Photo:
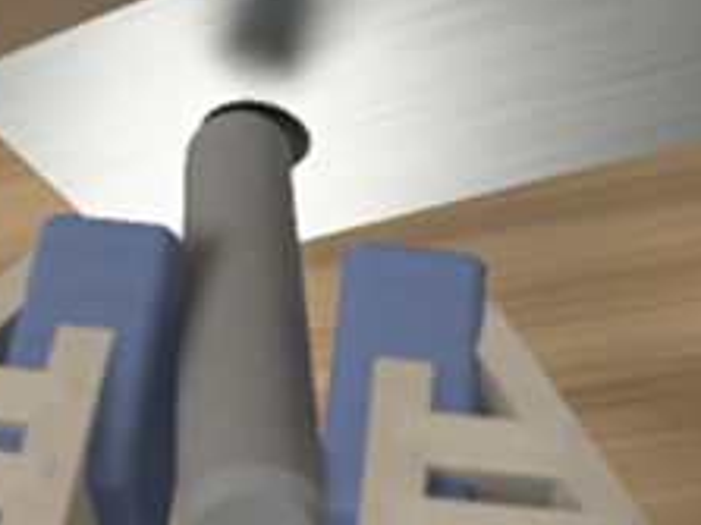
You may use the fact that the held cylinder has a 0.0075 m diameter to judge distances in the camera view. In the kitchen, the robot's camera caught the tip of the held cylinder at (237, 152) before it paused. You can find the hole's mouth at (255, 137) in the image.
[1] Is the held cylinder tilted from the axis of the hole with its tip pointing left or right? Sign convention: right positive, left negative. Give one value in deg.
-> -7
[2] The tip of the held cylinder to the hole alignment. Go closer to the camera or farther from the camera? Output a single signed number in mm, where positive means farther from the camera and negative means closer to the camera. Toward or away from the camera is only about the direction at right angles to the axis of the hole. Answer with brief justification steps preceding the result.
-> Tip at (237, 152), hole at (255, 137)
Gap along the axis ≈ 3.5 mm
Pushed straight in, it lands at (244, 114)
Its miss has a component of 21.1 px closer to the camera
Scale that way ≈ 8.99 px/mm
Offset = 21.1 / 8.99 = 2.3 mm
Answer: +2.3
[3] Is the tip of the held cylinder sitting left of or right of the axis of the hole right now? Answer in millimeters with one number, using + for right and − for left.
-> -1.0
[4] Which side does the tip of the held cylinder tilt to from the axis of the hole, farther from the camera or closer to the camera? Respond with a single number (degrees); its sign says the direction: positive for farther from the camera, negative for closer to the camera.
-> +21
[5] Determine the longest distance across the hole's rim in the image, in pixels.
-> 115
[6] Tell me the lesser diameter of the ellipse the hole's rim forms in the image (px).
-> 73
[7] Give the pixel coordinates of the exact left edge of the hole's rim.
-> (198, 127)
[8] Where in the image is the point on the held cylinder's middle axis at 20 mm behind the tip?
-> (243, 332)
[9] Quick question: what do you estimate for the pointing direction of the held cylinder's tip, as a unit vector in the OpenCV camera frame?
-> [-0.13, -0.63, 0.76]
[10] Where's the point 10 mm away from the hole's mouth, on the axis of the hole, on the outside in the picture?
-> (234, 250)
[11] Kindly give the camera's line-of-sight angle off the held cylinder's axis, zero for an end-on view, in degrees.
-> 31
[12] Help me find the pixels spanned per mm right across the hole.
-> 13.9
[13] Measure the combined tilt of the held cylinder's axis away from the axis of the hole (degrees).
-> 22
